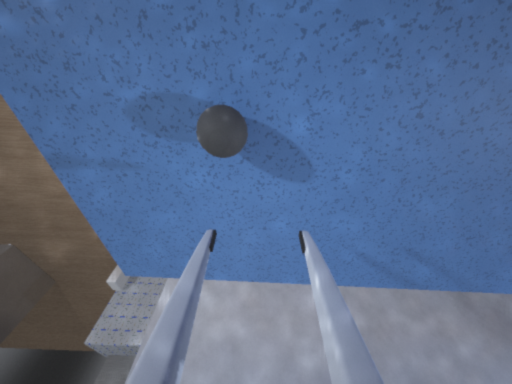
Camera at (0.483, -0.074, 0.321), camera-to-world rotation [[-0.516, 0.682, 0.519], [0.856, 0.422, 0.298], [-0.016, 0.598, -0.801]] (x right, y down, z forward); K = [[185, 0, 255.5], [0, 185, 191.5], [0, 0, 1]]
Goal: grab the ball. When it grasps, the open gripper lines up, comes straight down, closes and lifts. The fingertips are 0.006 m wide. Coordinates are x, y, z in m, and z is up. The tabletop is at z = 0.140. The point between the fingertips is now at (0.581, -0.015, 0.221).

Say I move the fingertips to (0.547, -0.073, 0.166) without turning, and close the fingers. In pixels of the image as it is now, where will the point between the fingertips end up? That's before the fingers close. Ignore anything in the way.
(221, 135)

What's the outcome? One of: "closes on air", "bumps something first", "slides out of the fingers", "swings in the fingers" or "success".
success
